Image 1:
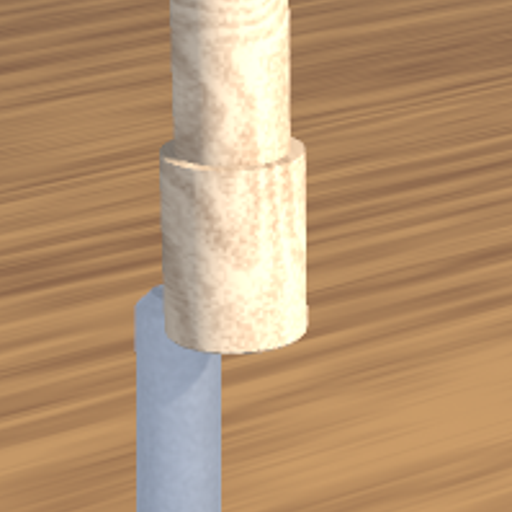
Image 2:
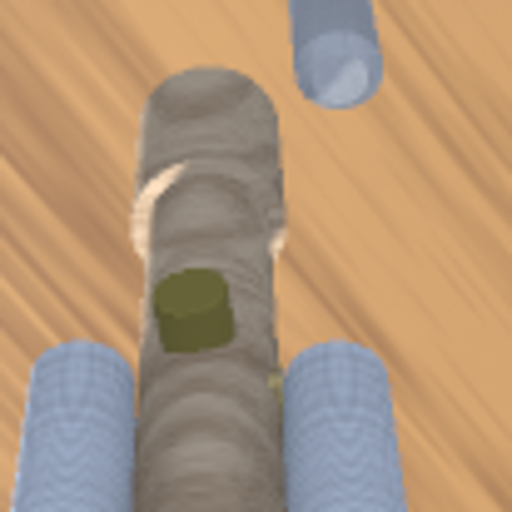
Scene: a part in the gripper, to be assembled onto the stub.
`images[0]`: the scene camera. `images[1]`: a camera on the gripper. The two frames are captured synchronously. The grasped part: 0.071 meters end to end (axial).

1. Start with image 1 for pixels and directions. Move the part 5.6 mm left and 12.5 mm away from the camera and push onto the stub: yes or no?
Yes. It's already straight, so go ahead.
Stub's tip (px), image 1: (178, 291)
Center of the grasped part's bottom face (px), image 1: (235, 330)
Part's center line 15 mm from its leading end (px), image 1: (232, 178)
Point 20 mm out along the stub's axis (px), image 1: (178, 92)
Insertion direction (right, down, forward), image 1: [0.00, 0.89, 0.45]
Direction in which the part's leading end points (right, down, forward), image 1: [0.02, 0.89, 0.45]
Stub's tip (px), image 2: (340, 78)
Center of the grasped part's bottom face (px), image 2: (208, 127)
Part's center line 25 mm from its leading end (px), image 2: (208, 274)
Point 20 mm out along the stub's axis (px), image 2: (356, 193)
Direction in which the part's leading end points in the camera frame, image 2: [0.00, -0.33, 0.94]
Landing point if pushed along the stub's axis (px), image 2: (208, 126)
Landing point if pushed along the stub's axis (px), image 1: (235, 334)
